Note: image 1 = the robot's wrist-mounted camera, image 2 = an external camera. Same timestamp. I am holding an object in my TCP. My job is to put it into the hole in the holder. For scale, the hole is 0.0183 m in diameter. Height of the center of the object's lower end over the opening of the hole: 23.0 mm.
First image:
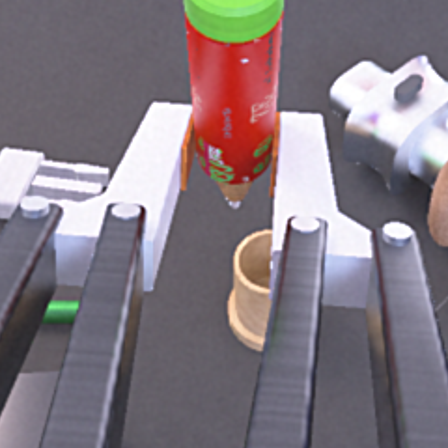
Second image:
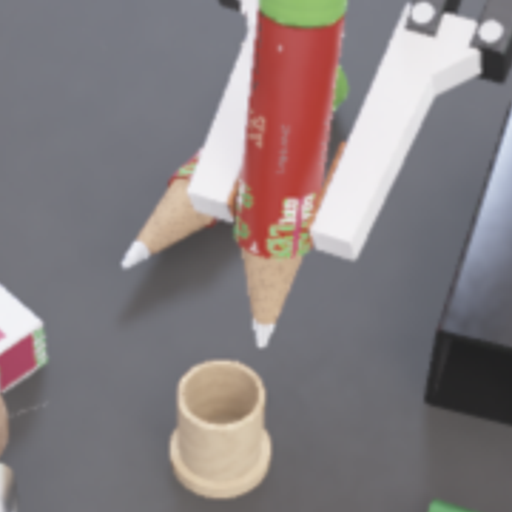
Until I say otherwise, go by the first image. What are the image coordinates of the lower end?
(234, 205)

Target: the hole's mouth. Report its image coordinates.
(272, 260)

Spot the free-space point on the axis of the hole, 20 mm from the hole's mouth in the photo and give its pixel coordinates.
(273, 213)

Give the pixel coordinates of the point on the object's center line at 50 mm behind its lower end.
(234, 100)

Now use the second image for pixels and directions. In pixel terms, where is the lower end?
(261, 344)

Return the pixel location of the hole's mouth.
(221, 394)

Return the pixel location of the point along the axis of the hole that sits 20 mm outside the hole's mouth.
(221, 340)

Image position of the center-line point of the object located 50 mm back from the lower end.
(284, 150)

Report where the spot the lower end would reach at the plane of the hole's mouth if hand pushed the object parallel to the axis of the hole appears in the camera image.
(258, 406)

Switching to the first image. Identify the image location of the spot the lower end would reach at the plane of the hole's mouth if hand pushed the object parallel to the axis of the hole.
(236, 260)

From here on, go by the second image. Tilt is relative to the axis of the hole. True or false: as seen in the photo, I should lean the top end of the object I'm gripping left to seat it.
True

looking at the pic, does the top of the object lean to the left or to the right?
right

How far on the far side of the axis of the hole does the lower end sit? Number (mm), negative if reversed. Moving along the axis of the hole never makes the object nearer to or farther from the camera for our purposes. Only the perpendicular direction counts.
-3.3

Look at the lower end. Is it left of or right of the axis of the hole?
right

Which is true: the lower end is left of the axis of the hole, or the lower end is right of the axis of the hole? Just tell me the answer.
right

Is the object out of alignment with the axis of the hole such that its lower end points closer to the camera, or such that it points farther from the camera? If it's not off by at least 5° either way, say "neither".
closer

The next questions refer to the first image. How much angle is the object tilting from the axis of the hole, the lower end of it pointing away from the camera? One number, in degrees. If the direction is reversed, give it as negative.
+14

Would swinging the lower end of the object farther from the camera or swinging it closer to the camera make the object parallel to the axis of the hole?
closer
